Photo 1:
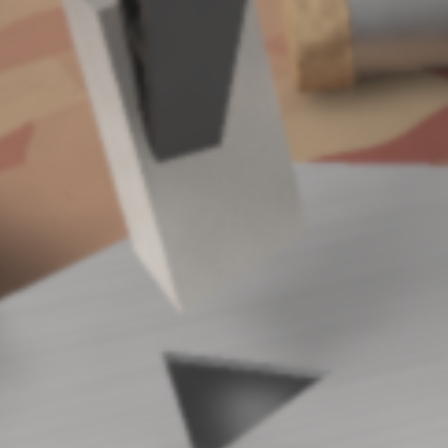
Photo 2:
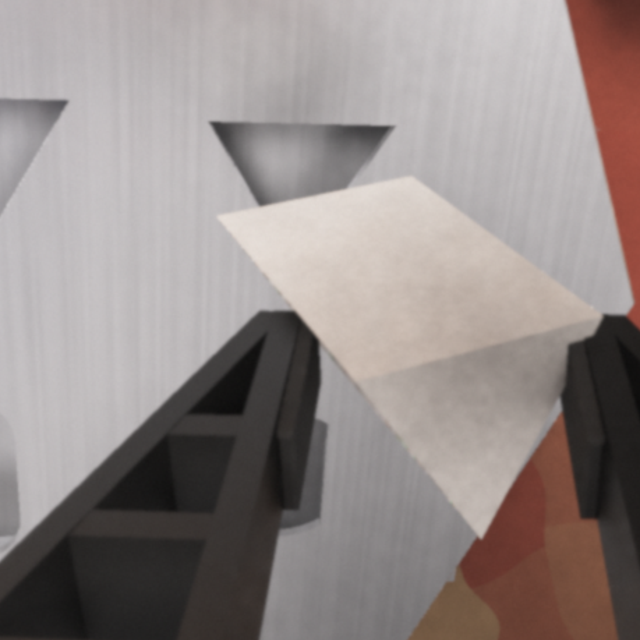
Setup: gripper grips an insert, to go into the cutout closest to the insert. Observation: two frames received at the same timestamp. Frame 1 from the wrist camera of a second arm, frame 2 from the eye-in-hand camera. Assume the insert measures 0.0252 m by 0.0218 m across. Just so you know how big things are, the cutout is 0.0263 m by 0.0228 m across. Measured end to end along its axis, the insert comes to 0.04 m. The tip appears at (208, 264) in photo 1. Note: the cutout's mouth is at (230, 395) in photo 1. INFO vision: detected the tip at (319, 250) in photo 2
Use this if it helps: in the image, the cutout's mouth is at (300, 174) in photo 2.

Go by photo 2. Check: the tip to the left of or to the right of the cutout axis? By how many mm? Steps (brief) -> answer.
Tip at (319, 250), cutout at (300, 174)
Gap along the axis ≈ 24.1 mm
Pushed straight in, it lands at (299, 174)
Its miss has a component of 0.0 px left
Scale that way ≈ 7.06 px/mm
Offset = 0.0 / 7.06 = 0.0 mm
Final answer: 0.0 mm
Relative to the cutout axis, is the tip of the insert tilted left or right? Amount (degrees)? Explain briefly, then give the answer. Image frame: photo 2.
Tip at (319, 250)
30 mm back along its center line: (434, 365)
If it were straight, that would be at (355, 386)
The difference has a component of 81.5 px right
At about 10.11 px/mm, that's 81.5 / 10.11 = 8.1 mm
Its tail end leans asin(8.1 / 30) = 16° that way, so its tip points left
Final answer: 16 degrees left
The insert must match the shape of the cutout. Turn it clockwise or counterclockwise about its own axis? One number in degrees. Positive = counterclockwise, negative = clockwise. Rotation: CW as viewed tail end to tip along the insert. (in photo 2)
-6
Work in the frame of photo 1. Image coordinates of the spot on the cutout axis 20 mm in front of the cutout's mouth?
(212, 287)
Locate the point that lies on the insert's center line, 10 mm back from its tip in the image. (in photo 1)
(190, 196)
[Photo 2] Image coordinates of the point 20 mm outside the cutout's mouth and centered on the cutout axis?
(316, 235)
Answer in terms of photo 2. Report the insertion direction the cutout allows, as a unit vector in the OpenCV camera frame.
[-0.12, -0.45, 0.89]
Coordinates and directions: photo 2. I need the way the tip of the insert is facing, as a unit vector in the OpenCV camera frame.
[-0.38, -0.39, 0.84]
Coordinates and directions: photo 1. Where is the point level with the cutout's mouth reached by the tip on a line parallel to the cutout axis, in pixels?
(230, 395)
